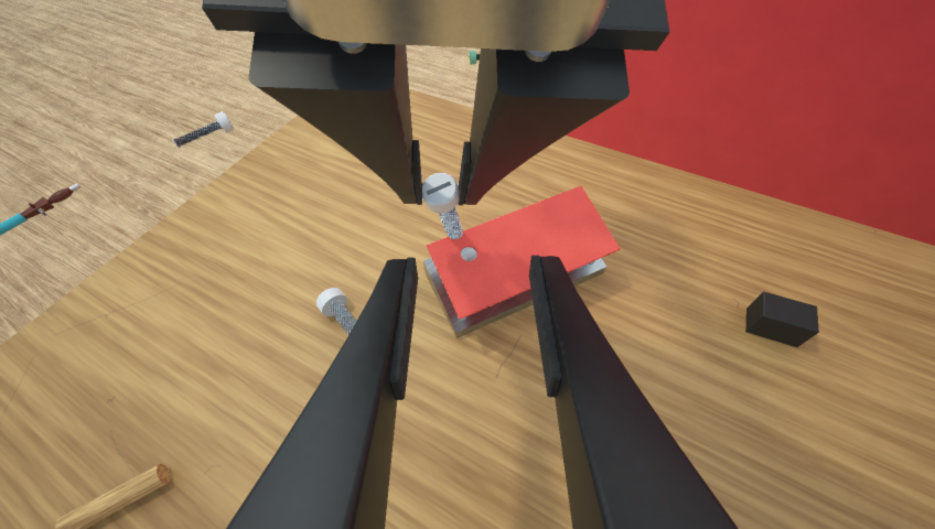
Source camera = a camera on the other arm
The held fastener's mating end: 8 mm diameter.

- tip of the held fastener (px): (455, 232)
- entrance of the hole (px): (469, 253)
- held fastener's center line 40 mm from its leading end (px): (440, 191)
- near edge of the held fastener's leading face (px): (454, 239)
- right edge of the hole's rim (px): (477, 254)
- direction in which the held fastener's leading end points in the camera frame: [0.12, 0.36, 0.93]
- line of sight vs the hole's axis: 22 degrees
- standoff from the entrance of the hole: 3.2 mm
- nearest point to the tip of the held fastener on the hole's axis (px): (469, 250)
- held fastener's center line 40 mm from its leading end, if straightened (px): (459, 191)
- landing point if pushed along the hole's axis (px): (454, 235)
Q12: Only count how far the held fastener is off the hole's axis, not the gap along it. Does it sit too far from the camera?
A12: Yes.
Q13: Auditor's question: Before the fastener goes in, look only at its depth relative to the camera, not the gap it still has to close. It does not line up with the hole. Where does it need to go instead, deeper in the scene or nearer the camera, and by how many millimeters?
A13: Nearer the camera, 8.6 mm
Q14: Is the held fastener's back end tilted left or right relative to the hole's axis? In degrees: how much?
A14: left, 11 degrees
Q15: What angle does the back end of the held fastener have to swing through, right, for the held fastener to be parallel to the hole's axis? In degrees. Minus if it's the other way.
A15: +11
